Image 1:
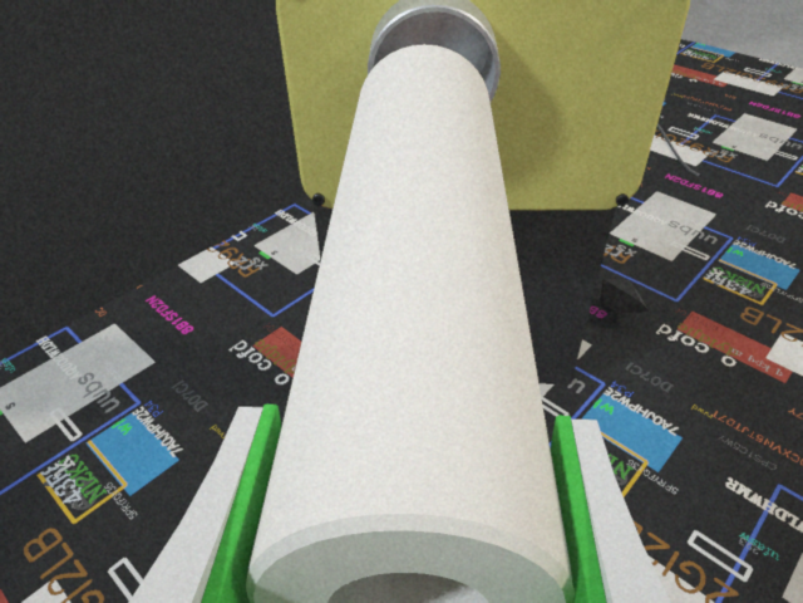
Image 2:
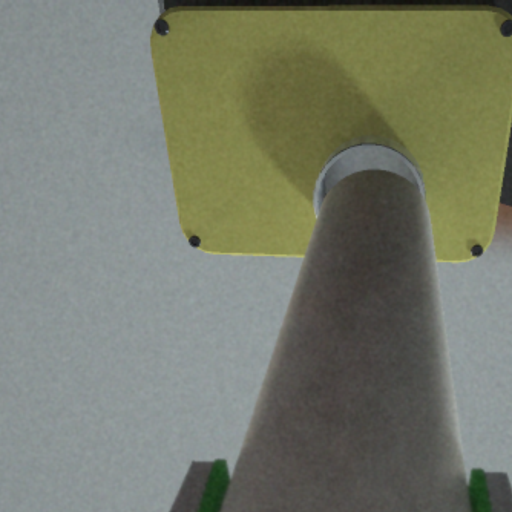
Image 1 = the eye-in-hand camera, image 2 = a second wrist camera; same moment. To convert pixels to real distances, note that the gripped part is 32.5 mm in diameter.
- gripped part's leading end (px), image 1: [424, 112]
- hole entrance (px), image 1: [433, 75]
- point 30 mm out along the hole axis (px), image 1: [434, 126]
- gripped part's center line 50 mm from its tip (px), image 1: [420, 222]
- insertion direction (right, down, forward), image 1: [0.02, -0.67, 0.74]
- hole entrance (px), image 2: [368, 202]
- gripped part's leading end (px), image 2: [373, 226]
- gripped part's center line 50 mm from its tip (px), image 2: [365, 313]
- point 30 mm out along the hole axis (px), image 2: [363, 234]
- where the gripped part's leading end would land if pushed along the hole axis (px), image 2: [376, 203]
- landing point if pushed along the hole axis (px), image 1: [424, 75]
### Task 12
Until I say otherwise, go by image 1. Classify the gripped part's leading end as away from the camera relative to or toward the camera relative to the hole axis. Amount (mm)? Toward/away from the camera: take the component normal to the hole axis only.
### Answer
0 mm
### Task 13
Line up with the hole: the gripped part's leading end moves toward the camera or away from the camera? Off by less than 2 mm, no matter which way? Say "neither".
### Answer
neither
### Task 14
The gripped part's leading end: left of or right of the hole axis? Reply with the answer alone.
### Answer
left
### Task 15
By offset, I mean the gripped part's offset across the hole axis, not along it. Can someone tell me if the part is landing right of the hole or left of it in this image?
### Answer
It's landing left of it.
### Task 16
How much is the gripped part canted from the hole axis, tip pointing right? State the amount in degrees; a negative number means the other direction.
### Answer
1
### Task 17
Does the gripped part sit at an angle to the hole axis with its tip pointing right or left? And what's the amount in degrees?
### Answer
right, 1°
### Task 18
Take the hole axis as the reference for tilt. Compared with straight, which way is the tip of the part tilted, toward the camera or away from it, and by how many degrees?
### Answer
Away from the camera, 2°
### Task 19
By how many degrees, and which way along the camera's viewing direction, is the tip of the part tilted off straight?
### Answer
2° away from the camera
